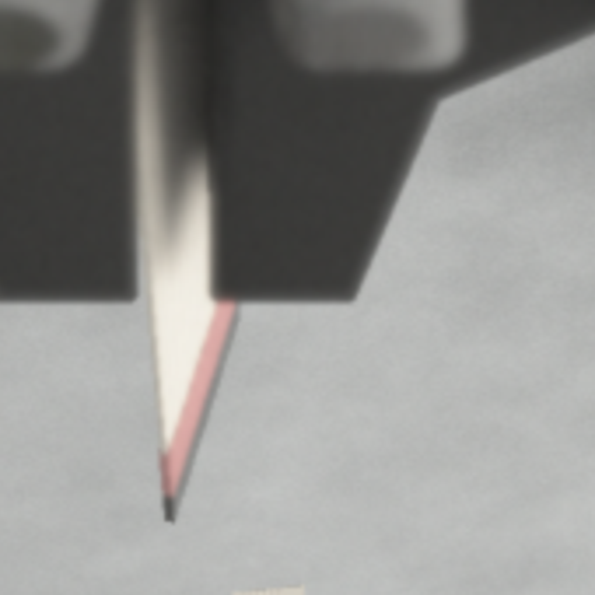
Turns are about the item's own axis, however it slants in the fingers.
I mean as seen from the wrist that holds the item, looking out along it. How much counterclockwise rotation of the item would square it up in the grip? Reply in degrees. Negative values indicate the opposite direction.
17.0
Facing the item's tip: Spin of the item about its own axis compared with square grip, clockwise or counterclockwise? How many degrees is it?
Counterclockwise, 17.0°
